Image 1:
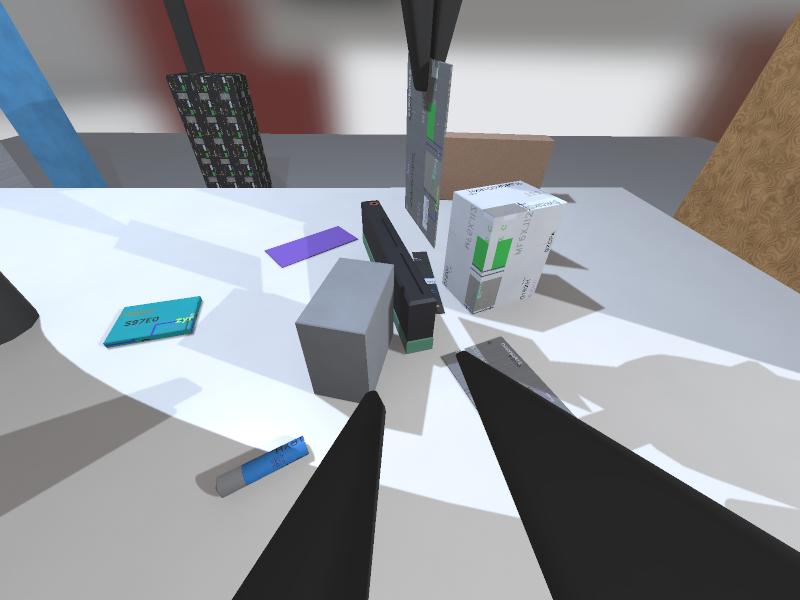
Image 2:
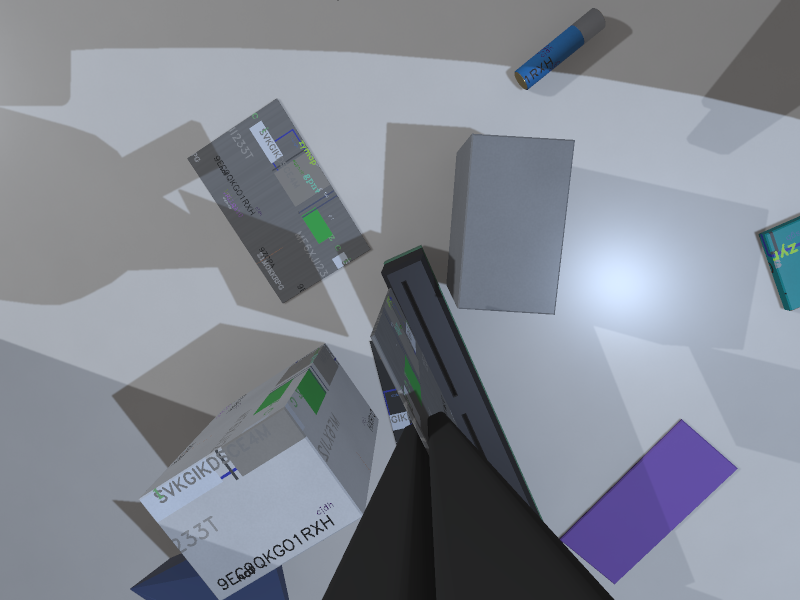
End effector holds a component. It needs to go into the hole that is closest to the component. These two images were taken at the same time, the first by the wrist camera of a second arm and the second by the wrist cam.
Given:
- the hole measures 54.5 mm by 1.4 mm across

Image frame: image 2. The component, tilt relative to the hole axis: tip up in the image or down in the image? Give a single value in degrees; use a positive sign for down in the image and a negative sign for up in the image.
3

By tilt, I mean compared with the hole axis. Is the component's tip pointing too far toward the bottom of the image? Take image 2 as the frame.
Yes

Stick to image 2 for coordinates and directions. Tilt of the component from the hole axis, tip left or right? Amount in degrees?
0°

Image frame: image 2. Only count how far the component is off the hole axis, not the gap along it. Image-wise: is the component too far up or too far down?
Too far up

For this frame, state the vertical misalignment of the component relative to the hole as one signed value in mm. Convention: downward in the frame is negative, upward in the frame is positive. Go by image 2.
+3 mm

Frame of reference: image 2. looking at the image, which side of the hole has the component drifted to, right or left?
left

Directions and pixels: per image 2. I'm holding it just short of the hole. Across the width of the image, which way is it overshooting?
To the left.

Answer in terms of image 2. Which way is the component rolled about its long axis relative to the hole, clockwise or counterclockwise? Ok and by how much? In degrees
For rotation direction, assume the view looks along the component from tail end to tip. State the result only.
2° counterclockwise

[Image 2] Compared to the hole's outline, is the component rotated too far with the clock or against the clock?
against
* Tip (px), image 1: (418, 226)
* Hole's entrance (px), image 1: (410, 271)
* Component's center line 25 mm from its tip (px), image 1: (420, 188)
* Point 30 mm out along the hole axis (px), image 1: (412, 234)
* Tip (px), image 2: (423, 357)
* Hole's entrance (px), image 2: (430, 340)
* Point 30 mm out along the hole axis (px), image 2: (433, 360)
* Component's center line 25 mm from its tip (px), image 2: (425, 376)
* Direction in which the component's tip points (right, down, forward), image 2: [0.02, -0.12, 0.99]
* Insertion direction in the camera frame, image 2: [0.02, -0.17, 0.98]
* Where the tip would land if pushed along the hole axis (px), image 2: (420, 332)
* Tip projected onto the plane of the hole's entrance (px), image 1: (415, 274)
